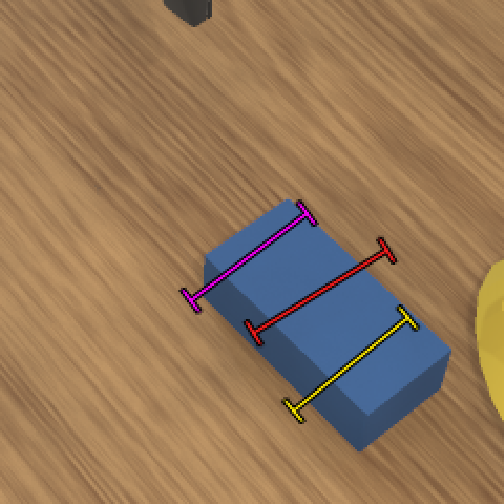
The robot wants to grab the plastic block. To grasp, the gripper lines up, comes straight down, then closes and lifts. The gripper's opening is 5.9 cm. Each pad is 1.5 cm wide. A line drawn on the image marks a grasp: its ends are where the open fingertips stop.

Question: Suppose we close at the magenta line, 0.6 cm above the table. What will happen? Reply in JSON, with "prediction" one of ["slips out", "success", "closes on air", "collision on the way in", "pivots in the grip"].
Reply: {"prediction": "success"}
